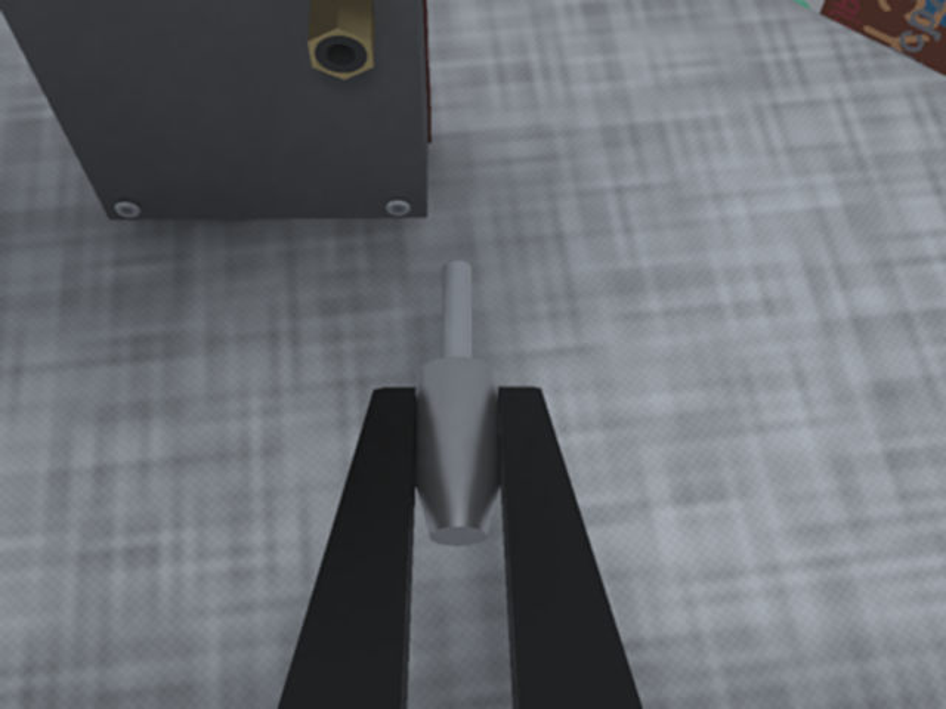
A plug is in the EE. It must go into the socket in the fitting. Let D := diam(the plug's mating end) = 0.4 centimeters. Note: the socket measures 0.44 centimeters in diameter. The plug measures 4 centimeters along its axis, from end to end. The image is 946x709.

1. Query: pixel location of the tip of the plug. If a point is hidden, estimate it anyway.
[456, 265]

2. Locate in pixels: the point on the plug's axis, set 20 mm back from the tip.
[457, 389]

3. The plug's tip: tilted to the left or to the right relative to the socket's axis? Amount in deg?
0.2 deg right

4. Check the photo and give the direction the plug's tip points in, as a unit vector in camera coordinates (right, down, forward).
[-0.01, -0.87, 0.49]

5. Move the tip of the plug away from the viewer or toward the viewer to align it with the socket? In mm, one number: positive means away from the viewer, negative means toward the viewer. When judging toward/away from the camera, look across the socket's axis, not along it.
-7.4

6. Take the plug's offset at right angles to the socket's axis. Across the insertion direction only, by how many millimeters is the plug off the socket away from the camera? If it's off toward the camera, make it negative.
+7.4 mm

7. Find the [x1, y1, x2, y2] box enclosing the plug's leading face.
[446, 259, 466, 270]

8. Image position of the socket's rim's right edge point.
[355, 55]

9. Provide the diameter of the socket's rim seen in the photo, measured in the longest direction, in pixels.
30

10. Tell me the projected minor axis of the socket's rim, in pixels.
21

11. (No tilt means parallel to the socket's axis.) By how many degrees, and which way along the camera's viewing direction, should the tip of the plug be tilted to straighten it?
2.1° toward the camera

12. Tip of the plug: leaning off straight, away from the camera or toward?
Away

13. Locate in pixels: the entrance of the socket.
[341, 54]

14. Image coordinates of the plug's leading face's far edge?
[456, 270]

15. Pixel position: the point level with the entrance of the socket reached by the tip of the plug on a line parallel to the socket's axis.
[455, 93]
